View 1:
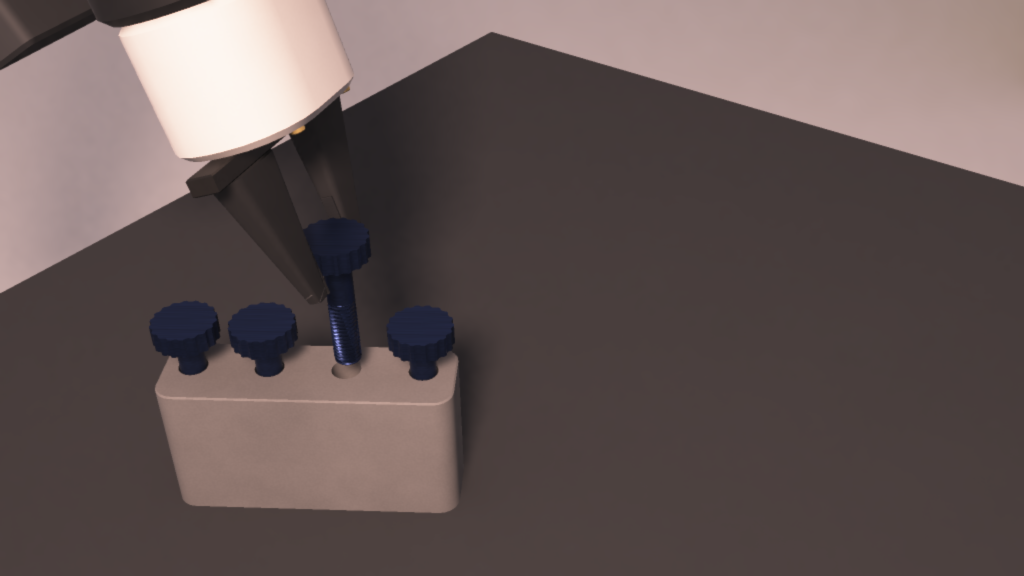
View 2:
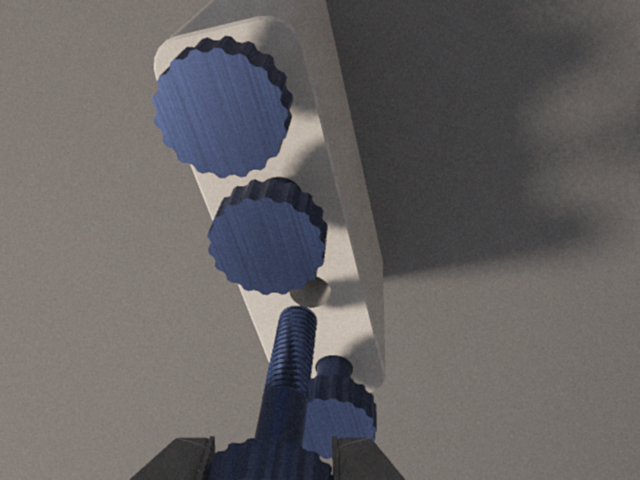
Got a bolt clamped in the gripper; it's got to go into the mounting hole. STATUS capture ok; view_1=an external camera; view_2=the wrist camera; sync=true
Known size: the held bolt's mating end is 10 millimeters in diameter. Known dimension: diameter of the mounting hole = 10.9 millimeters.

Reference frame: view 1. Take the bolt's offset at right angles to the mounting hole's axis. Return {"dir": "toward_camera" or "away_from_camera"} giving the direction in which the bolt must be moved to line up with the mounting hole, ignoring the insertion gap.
{"dir": "away_from_camera"}

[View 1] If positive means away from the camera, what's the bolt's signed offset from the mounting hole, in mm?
-3.1 mm

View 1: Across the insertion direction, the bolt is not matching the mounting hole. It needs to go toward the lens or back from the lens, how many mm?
Back from the lens, 3.1 mm.

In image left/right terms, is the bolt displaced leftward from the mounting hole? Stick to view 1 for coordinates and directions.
No

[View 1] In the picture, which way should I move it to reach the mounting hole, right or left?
left
